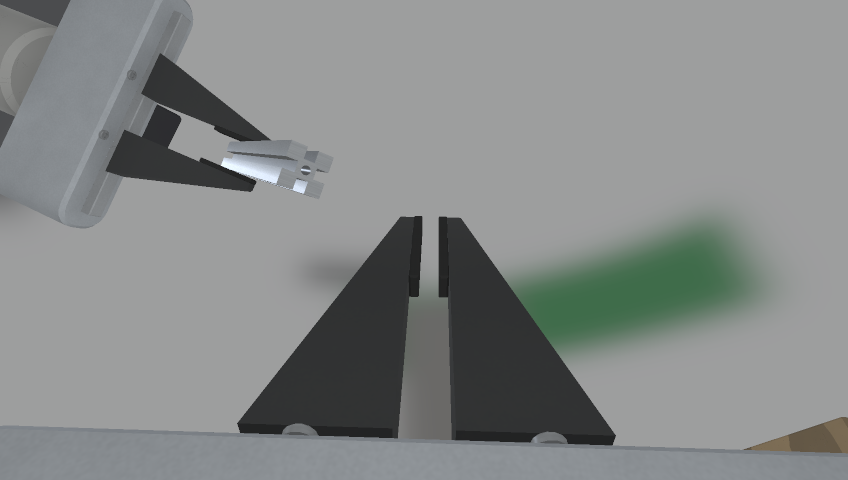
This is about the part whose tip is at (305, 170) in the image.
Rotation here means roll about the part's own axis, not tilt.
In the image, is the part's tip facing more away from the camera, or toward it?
toward

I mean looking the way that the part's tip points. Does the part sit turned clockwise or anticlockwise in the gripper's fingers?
clockwise

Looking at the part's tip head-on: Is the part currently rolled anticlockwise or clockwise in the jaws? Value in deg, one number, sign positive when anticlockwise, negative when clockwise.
4
